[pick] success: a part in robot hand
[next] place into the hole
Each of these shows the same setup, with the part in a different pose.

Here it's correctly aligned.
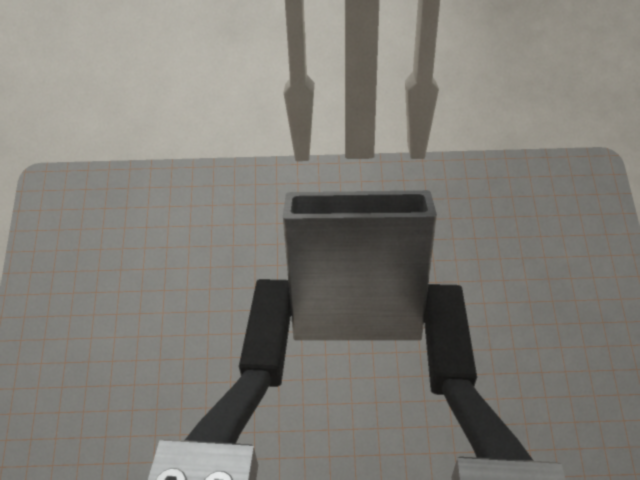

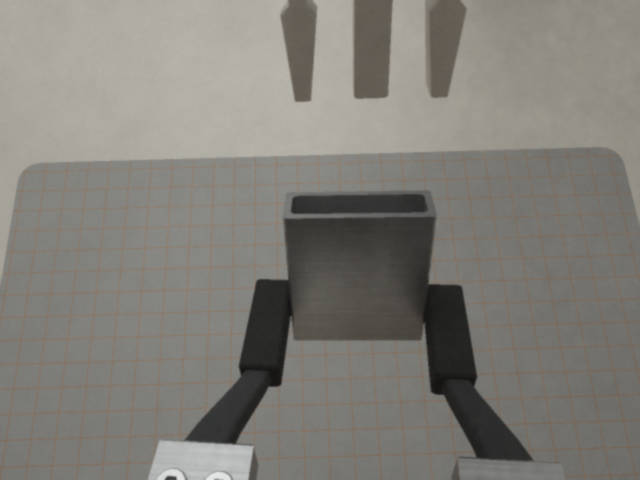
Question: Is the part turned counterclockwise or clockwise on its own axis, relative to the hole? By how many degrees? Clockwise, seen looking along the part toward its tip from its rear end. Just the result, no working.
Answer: counterclockwise, 1°

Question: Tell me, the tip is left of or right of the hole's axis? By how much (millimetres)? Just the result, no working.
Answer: right, 1.6 mm

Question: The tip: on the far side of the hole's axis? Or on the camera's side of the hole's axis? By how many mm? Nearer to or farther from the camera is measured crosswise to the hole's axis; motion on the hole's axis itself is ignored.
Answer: camera's side, 7.5 mm

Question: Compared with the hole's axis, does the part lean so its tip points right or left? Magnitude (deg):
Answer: 0°

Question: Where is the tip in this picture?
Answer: (369, 91)
